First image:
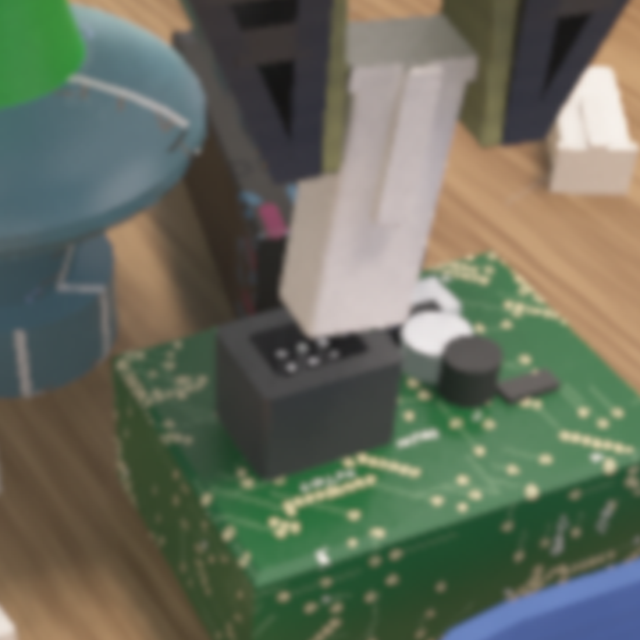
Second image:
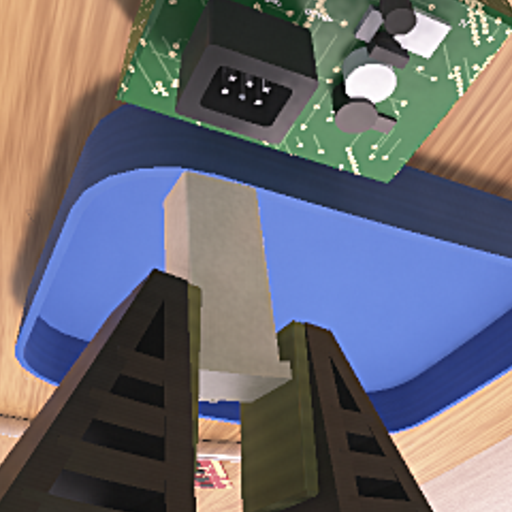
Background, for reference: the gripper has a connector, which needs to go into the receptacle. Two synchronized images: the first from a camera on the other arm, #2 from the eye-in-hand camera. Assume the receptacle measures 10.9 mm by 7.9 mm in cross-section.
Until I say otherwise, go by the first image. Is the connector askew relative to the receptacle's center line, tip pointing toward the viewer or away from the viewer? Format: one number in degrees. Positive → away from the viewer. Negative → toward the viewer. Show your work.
If it were straight, the connector would be seen about 53° from end-on
It's seen about 56° from end-on
Its rear end leans 56 - 53 = 3° away from the viewer, so its tip points toward the viewer
=> -3
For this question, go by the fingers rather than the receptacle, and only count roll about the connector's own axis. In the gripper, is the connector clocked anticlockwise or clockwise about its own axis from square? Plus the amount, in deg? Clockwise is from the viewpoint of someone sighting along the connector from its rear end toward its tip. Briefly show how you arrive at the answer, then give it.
Across its tip, its midline runs from (292, 316) to (392, 302)
Square in the fingers, that would run from (290, 313) to (394, 305)
So it's rolled about 6° anticlockwise
=> 6 deg anticlockwise
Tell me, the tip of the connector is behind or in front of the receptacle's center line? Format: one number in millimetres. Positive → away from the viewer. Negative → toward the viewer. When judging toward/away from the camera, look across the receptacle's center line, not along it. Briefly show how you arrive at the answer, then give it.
The first image: tip at (342, 309), receptacle at (308, 343)
The second image: tip at (209, 194), receptacle at (245, 97)
Let g be the gap along the axis, d the offset away from the first image's camera, and s the offset to the right in the first image
s ≈ 3.2 mm
In the first image it looks 3.4 mm out along the axis: 0.79 g + 0.62 d - 0.01 s = 3.4
In the second image it looks 12.7 mm out along the axis: 0.66 g - 0.44 d + 0.61 s = 12.7
Solving: g = 10.8 mm, d = -8.2 mm
=> -8.2
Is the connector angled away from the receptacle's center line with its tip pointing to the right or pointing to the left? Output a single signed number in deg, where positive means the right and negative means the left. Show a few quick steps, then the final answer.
Tip at (342, 309)
20 mm back along its center line: (382, 117)
If it were straight, that would be at (359, 120)
The difference has a component of 23.2 px to the right
At about 11.81 px/mm, that's 23.2 / 11.81 = 2.0 mm
Its rear end leans asin(2.0 / 20) = 6° that way, so its tip points to the left
=> -6
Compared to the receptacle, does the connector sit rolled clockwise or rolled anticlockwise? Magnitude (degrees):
3 deg clockwise
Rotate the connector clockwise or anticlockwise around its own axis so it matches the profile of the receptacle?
anticlockwise
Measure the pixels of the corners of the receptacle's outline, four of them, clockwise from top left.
(245, 335), (337, 309), (372, 351), (278, 378)
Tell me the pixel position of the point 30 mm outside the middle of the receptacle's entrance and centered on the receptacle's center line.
(326, 80)
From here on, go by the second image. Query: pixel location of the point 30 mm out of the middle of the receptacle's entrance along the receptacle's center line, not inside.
(247, 288)
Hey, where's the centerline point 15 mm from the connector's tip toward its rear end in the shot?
(217, 294)
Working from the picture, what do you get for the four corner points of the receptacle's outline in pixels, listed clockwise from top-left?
(219, 64), (294, 89), (269, 128), (197, 105)
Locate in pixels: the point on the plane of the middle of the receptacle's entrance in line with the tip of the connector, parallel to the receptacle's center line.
(212, 136)
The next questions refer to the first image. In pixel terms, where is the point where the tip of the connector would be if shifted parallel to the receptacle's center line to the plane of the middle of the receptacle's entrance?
(335, 395)
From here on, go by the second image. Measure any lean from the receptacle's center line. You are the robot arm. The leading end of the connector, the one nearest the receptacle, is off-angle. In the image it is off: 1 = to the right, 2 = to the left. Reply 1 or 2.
2
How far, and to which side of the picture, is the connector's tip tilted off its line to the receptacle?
6° to the left
